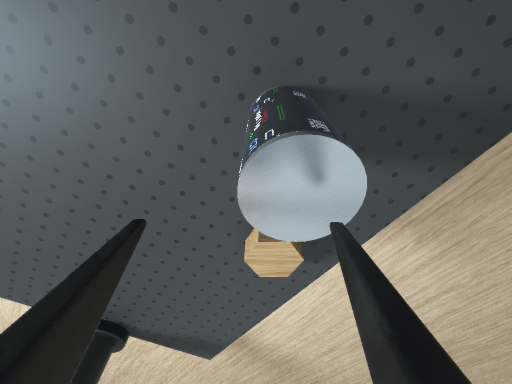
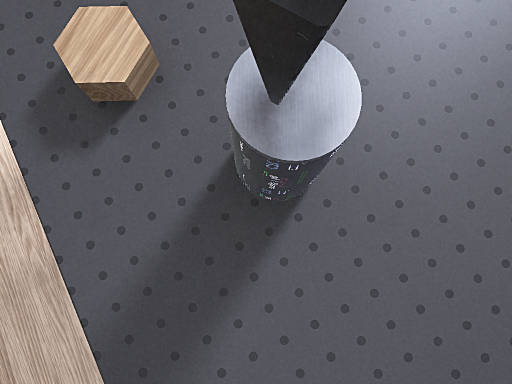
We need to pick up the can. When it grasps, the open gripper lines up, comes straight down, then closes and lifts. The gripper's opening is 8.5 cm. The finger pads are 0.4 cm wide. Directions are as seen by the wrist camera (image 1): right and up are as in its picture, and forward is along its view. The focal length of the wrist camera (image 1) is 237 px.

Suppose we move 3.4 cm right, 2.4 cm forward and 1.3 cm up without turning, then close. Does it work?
Yes

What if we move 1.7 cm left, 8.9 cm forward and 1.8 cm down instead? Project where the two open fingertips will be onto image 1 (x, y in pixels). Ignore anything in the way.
(174, 229) and (275, 230)

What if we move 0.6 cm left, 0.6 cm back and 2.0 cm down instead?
(125, 269) and (320, 273)

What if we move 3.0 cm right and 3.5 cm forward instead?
(221, 214) and (361, 216)

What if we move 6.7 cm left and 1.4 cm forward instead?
(30, 218) and (192, 220)

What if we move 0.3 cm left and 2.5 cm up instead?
(139, 168) and (322, 170)

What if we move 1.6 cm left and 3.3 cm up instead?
(111, 151) and (294, 153)

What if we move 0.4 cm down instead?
(146, 231) and (329, 233)

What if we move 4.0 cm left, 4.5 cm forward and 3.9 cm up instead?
(116, 153) and (246, 154)
